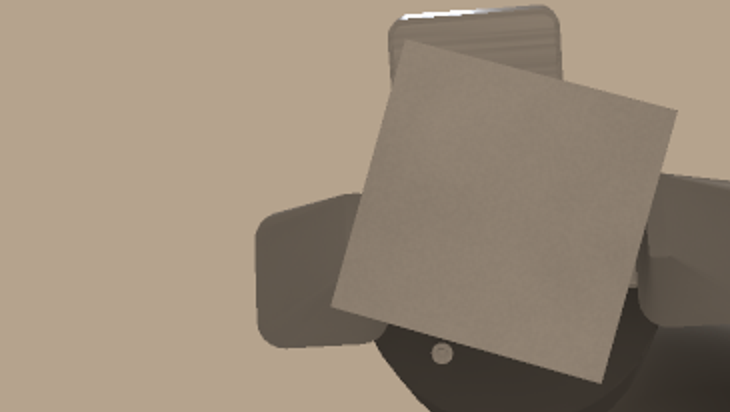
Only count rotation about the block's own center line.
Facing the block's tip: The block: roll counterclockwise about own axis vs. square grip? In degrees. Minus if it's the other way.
-19

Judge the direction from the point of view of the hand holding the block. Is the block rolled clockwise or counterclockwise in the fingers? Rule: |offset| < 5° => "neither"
counterclockwise
